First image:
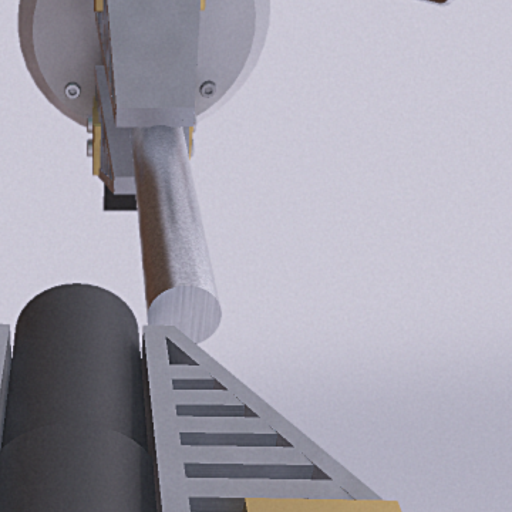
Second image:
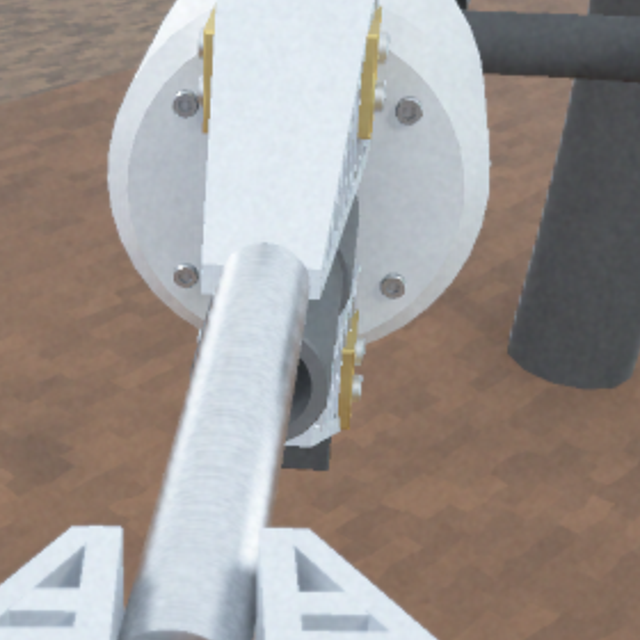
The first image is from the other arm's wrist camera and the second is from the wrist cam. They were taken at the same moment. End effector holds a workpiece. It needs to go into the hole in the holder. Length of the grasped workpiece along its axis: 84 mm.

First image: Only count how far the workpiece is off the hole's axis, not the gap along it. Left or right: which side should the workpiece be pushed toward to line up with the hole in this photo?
left
